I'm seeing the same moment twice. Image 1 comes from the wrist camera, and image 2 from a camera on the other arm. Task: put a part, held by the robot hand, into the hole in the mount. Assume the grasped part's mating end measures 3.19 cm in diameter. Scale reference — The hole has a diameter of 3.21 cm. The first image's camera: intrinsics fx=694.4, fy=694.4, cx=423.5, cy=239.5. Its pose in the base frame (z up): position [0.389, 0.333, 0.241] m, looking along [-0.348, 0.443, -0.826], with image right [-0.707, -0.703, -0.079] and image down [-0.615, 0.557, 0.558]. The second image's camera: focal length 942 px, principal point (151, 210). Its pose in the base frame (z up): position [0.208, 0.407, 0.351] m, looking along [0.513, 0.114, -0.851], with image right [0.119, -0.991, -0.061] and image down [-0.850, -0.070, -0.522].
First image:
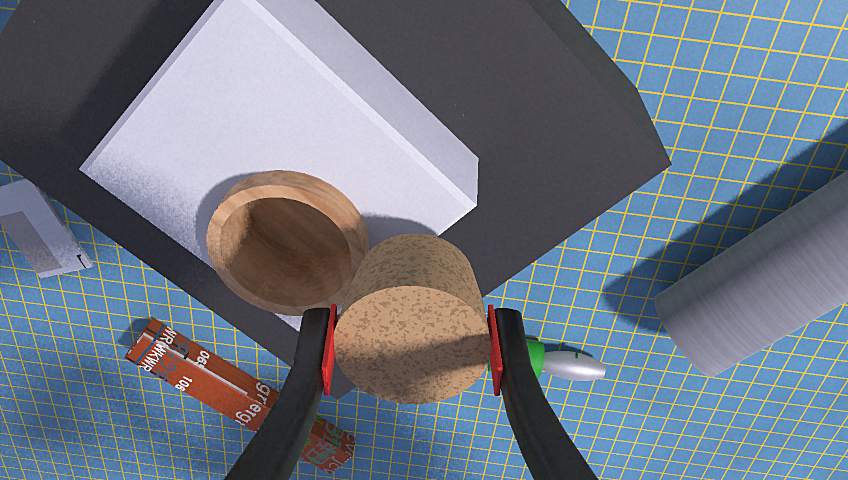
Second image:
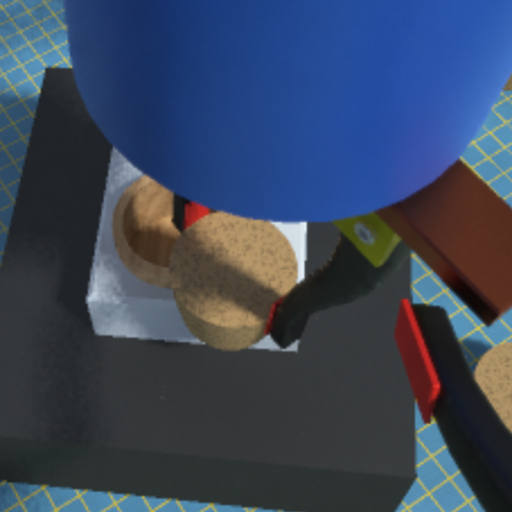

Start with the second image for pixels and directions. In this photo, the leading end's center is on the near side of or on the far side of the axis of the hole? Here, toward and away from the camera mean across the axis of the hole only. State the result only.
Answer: Near side

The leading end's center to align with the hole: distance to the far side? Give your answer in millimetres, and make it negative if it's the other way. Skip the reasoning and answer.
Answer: 28.4
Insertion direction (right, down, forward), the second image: [0.06, 0.52, 0.85]
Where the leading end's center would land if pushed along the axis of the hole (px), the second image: (228, 304)
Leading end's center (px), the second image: (229, 303)

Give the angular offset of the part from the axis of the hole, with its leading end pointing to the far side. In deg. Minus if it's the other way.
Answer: 2.2

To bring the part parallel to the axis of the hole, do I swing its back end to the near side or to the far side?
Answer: Far side
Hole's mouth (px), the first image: (285, 254)

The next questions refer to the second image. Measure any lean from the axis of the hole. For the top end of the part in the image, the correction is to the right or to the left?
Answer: left
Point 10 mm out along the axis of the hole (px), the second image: (173, 203)
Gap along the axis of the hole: 0.9 mm
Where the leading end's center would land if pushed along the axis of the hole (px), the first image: (416, 279)
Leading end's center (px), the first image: (415, 282)
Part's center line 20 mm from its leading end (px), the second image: (232, 272)

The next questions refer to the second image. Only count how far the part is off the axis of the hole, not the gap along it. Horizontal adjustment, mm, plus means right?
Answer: -14.9 mm
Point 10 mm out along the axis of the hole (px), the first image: (274, 279)
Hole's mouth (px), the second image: (175, 220)
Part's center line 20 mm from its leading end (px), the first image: (412, 337)
